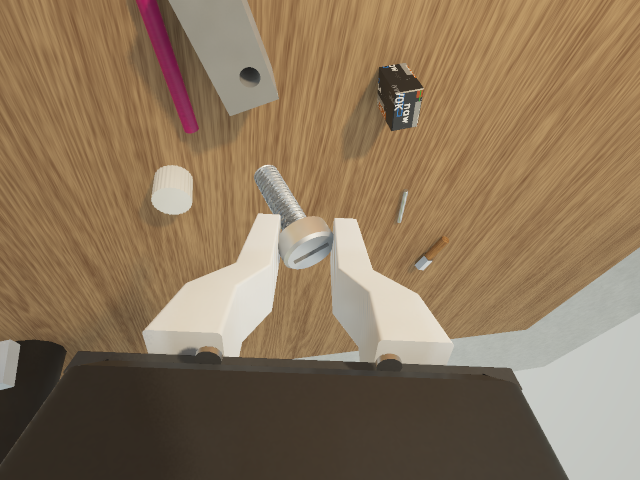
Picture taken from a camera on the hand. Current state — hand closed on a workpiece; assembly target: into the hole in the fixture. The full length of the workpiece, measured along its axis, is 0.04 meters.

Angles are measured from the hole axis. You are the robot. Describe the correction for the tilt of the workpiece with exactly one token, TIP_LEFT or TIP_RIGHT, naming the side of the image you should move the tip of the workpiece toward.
TIP_RIGHT
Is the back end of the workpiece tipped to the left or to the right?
right
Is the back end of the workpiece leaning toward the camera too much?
No
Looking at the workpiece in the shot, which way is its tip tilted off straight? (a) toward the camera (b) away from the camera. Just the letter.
a
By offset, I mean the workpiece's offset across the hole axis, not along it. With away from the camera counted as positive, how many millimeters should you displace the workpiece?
5.6 mm
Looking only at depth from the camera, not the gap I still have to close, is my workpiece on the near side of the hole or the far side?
It's on the near side.
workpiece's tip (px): (265, 174)
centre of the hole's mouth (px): (249, 77)
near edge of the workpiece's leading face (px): (264, 164)
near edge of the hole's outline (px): (248, 67)
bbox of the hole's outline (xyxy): [239, 67, 260, 87]
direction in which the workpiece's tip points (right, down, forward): [-0.46, -0.74, 0.49]
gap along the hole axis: 87.4 mm
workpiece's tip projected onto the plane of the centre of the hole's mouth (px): (249, 67)
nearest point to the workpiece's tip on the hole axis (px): (265, 184)
